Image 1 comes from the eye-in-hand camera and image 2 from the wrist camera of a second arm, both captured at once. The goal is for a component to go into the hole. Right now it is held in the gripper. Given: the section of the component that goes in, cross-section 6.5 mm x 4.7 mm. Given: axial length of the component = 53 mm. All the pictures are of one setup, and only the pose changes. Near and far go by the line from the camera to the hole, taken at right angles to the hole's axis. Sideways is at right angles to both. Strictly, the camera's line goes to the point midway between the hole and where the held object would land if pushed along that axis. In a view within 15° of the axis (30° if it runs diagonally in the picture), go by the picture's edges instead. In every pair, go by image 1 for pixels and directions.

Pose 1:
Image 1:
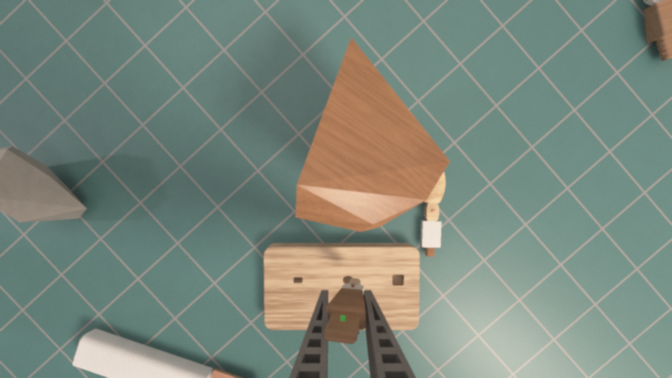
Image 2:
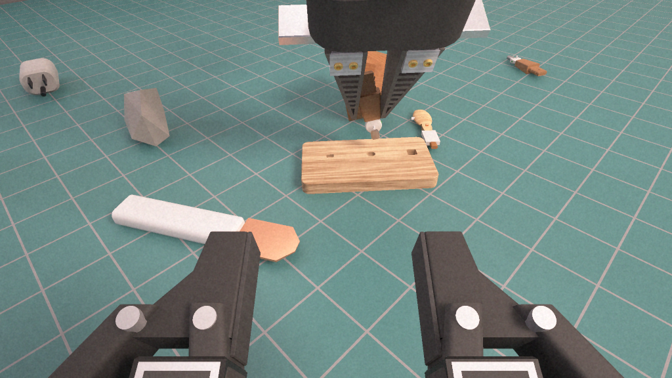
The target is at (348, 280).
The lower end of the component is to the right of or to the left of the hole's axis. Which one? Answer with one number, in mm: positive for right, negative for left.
4.2
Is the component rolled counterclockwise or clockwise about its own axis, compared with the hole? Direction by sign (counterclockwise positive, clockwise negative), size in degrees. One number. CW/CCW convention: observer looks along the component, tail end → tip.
0.0
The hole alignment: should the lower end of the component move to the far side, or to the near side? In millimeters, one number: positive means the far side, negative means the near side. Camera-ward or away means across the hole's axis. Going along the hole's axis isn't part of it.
3.2
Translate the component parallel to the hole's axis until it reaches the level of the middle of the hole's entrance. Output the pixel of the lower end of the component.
(353, 273)
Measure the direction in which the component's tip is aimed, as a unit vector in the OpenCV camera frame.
[0.20, -0.03, 0.98]

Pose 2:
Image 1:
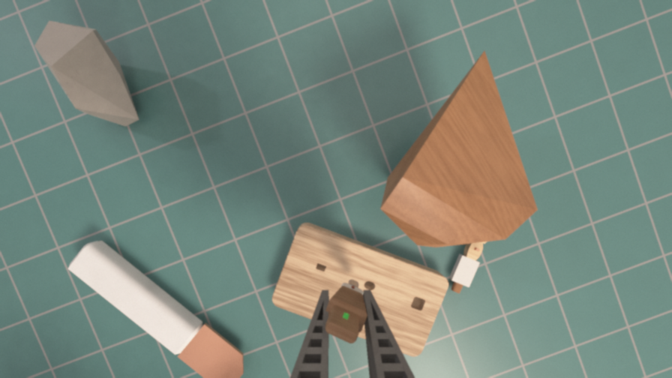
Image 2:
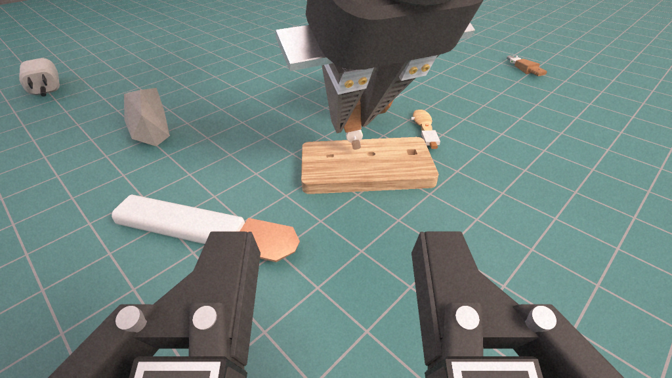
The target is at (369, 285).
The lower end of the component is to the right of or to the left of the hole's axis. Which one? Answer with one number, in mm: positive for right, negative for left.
-9.1
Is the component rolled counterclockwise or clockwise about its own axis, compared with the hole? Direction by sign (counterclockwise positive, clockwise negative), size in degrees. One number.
1.6
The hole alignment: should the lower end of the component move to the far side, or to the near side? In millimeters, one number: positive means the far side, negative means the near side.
6.6
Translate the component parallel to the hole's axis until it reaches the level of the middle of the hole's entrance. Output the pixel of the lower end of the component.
(352, 279)
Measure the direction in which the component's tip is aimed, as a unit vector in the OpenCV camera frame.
[0.18, 0.02, 0.98]

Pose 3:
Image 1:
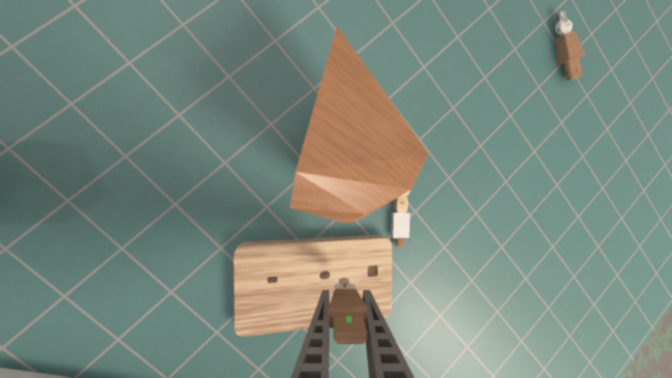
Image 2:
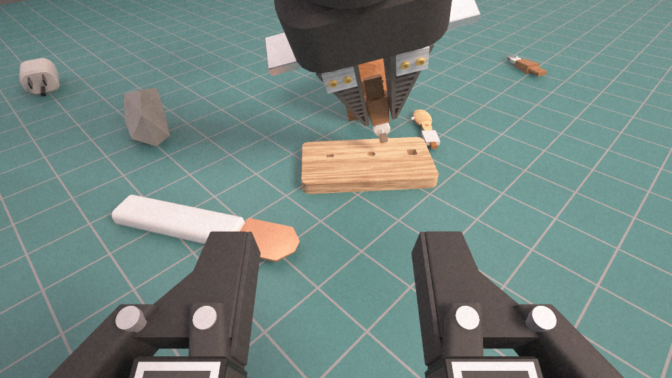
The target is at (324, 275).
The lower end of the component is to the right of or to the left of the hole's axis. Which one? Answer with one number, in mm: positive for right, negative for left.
8.0
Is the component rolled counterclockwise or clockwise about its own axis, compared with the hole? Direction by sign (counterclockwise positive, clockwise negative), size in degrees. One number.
0.0
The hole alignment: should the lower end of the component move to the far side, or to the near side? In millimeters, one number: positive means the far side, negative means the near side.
-4.7
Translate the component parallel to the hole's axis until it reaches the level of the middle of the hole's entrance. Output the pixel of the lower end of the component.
(339, 274)
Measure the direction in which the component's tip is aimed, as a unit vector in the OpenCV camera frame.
[0.00, -0.03, 1.00]
